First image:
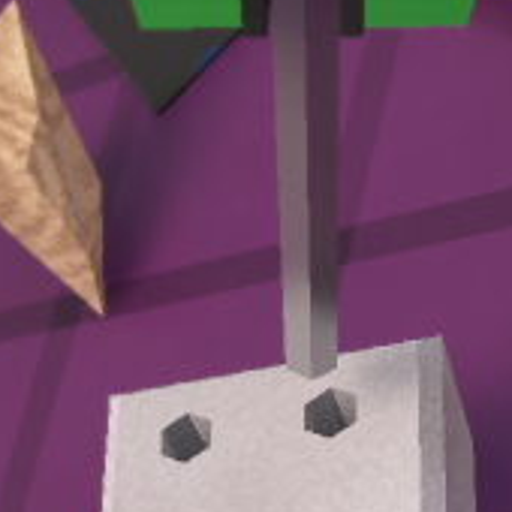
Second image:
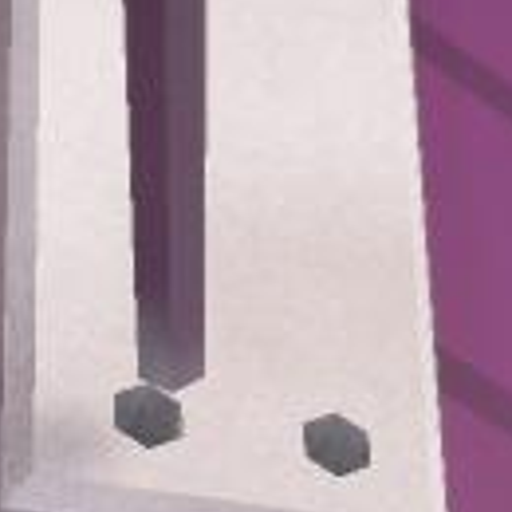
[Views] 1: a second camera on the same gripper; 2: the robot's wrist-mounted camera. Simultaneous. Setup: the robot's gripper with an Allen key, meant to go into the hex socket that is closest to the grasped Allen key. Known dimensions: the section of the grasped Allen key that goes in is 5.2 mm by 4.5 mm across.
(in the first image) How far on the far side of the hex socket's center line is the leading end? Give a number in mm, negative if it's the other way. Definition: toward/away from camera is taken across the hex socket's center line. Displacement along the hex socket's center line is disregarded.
1
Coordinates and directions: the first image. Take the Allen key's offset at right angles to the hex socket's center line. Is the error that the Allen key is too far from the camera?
Yes
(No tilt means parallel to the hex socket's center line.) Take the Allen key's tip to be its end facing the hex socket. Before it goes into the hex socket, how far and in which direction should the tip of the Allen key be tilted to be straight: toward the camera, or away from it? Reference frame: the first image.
5° toward the camera
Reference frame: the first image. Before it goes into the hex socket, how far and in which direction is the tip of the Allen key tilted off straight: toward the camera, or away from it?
5° away from the camera
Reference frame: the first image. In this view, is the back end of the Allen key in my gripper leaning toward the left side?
No
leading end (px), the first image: (311, 359)
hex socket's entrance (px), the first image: (330, 412)
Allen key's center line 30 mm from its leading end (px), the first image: (306, 76)
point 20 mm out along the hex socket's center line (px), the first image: (266, 259)
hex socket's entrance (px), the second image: (148, 415)
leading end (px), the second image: (171, 365)
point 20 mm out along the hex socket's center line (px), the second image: (223, 213)
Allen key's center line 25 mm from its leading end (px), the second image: (165, 67)
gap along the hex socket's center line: 7 mm
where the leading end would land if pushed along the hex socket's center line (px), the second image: (148, 425)
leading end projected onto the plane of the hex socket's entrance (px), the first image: (330, 405)
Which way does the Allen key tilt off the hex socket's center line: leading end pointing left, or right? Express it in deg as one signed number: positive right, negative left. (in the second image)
15
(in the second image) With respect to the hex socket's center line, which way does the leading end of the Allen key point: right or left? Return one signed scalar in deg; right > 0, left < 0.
15
